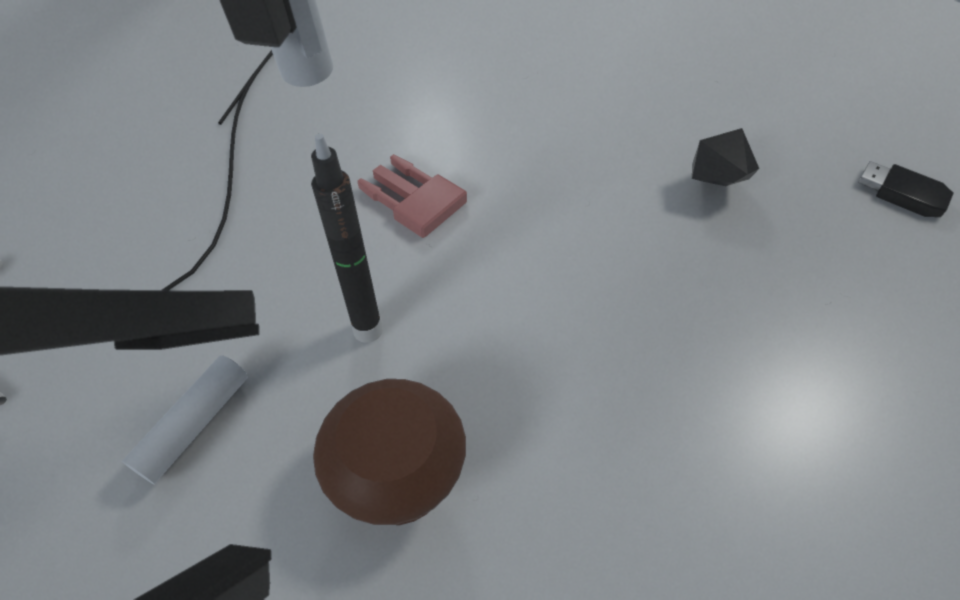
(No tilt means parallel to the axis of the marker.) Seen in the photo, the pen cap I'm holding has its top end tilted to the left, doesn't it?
Yes
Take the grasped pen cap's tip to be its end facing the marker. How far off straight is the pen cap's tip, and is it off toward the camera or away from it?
4.9°, away from the camera
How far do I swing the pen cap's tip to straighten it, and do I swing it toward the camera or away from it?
4.9°, toward the camera
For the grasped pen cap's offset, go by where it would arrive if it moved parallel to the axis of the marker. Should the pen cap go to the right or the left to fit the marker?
It should go to the left.
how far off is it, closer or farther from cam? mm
closer, 3 mm
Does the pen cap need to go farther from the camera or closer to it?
Farther from the camera, by 3 mm.
